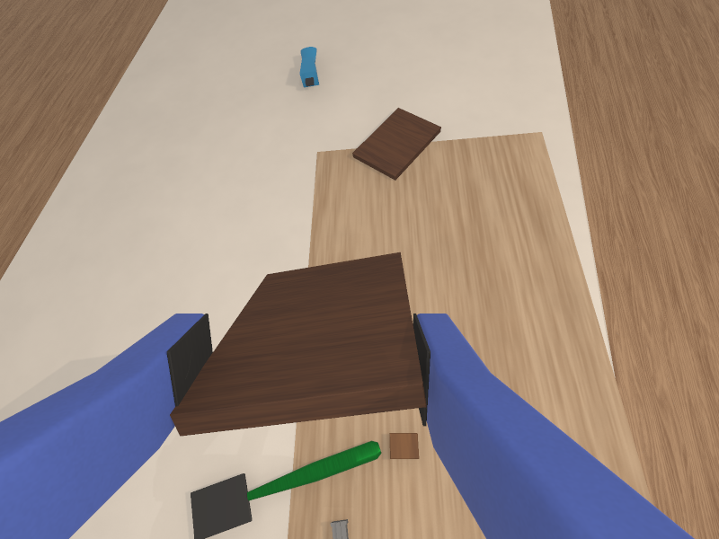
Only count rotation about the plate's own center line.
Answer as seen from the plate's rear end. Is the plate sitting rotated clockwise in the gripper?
No
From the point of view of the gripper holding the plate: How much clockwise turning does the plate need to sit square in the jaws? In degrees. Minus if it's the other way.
+11.0
